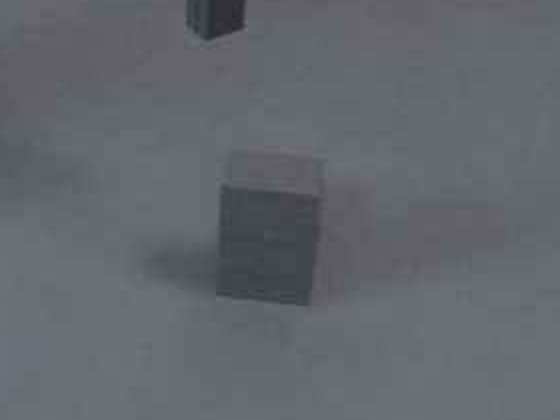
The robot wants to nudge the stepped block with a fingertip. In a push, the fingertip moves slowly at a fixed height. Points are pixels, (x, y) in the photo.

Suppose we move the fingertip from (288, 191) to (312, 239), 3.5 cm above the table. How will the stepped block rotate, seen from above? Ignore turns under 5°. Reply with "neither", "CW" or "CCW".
CW
